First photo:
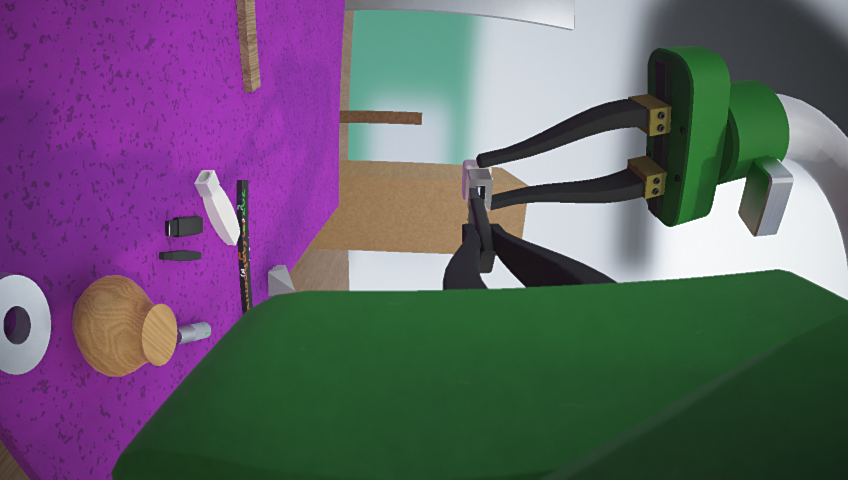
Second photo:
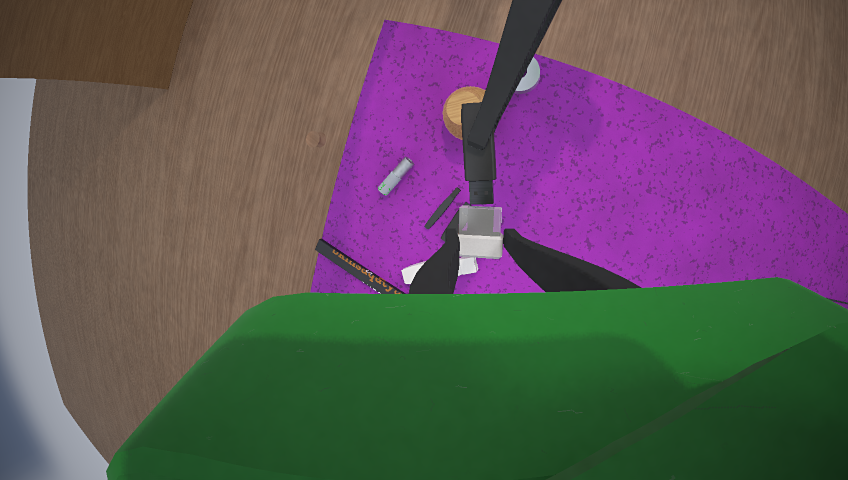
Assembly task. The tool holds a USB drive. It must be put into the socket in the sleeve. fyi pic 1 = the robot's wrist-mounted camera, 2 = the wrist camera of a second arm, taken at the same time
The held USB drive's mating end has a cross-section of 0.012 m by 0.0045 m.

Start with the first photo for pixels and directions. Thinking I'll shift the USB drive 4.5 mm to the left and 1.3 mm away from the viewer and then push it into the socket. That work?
Not yet. That move goes the wrong way. Swing the USB drive's tail end 4.7° toward the viewer, pivoting on its leading end. Roll it 2.4° anticlockwise, as seen from its tail end. Shift the USB drive 4.5 mm to the right and 1.3 mm away from the viewer. Then slide it straight in.
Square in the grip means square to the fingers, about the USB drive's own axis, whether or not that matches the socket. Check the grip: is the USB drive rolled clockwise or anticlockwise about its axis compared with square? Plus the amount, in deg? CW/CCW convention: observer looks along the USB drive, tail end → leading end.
clockwise, 2.5°
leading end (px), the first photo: (472, 196)
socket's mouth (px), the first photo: (480, 195)
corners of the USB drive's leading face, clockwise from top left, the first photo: (469, 187), (477, 187), (475, 205), (467, 205)
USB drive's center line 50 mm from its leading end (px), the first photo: (486, 260)
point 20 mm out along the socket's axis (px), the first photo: (485, 215)
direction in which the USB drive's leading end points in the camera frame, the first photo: [-0.03, -0.66, 0.75]
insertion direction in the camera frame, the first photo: [-0.01, -0.60, 0.80]
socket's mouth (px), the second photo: (481, 207)
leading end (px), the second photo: (482, 203)
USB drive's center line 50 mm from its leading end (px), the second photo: (476, 105)
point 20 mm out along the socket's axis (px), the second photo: (482, 167)
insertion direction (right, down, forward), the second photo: [-0.01, 0.98, 0.19]
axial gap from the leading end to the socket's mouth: 1.4 mm
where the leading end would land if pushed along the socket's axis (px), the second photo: (482, 206)
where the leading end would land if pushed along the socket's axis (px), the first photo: (472, 195)
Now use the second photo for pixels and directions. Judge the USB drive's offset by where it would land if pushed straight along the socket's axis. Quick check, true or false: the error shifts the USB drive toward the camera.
False
